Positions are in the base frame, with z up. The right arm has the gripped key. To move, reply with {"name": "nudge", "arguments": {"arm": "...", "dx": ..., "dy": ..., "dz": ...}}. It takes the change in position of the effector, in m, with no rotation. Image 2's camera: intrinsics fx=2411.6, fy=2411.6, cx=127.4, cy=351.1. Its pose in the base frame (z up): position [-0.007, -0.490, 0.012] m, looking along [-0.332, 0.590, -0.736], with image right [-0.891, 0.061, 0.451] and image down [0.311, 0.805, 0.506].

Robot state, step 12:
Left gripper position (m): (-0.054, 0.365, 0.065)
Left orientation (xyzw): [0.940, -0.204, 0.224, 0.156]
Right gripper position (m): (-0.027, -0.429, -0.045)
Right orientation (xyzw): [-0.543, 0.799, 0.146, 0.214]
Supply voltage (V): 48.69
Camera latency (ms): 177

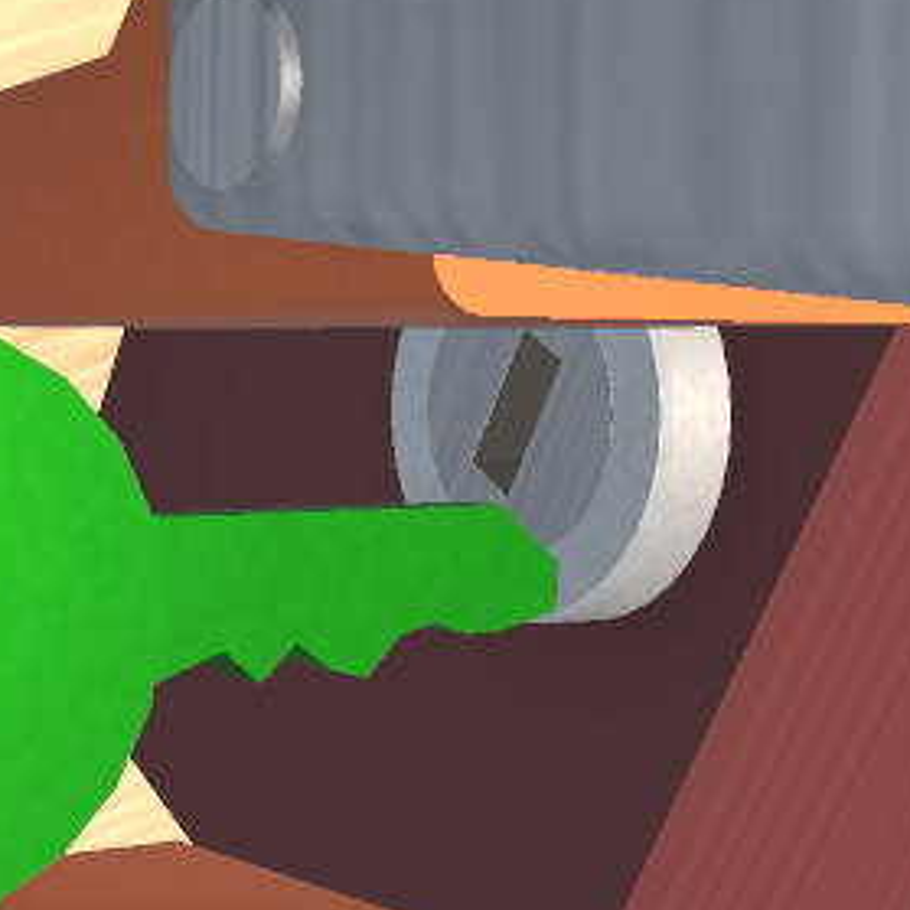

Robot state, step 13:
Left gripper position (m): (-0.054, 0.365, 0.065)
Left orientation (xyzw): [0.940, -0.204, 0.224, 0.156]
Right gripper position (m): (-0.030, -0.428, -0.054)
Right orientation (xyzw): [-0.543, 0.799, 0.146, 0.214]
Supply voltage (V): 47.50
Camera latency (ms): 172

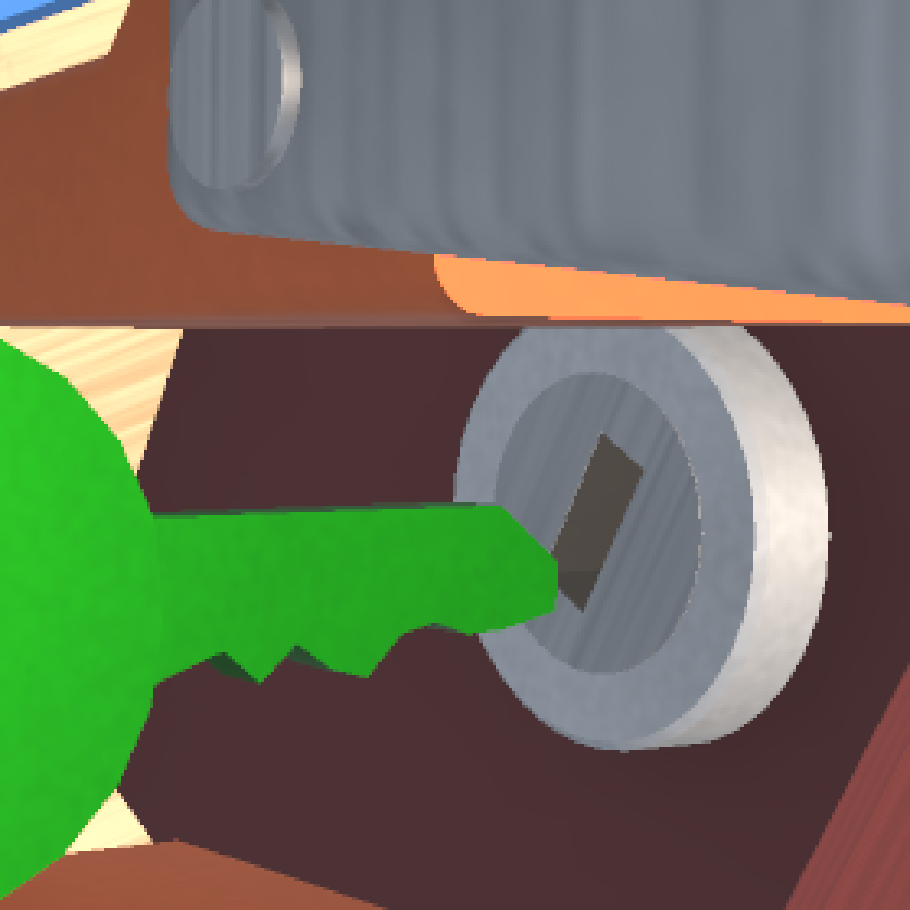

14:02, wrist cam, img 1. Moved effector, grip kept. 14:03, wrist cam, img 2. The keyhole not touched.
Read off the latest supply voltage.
47.50 V

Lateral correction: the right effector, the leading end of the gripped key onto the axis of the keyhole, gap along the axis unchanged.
{"name": "nudge", "arguments": {"arm": "right", "dx": -0.001, "dy": -0.001, "dz": -0.002}}

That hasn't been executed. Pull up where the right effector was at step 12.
(-0.027, -0.429, -0.045)
